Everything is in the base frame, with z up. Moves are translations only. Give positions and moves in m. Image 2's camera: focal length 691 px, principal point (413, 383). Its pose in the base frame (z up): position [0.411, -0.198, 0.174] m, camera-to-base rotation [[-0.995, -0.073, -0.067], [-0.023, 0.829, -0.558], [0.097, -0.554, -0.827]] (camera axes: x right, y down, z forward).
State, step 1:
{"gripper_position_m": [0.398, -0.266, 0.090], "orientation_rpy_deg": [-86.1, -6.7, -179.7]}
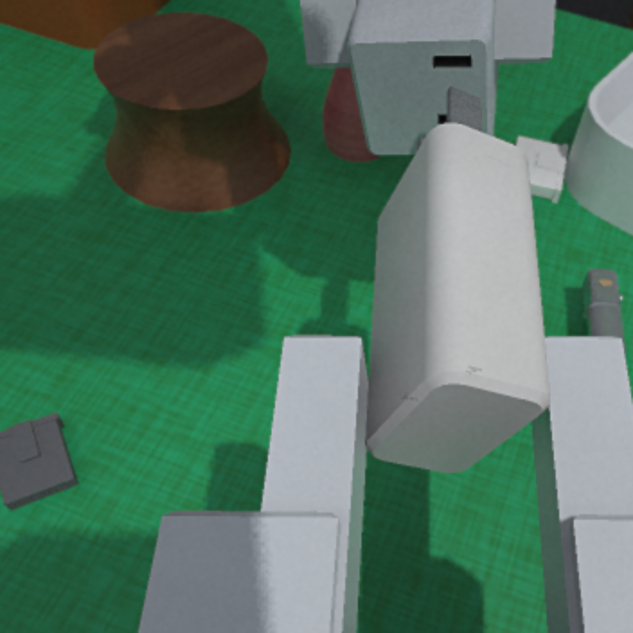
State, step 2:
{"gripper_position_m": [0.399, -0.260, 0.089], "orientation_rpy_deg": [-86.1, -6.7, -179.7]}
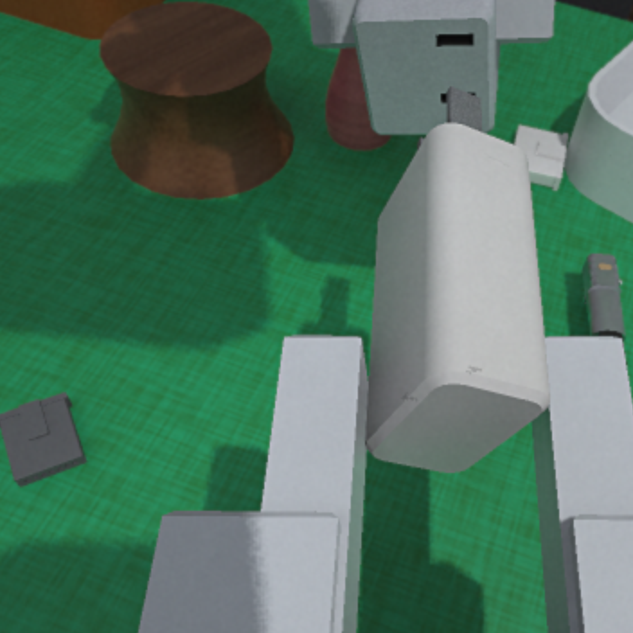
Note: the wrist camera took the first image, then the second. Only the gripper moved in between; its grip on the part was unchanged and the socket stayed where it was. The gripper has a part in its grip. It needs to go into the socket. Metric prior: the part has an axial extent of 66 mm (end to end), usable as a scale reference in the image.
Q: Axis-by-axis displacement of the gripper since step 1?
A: [0.001, 0.006, -0.001]
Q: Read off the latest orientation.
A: [-86.1, -6.7, -179.7]
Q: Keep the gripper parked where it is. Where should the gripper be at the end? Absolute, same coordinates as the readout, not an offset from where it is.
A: [0.399, -0.260, 0.089]
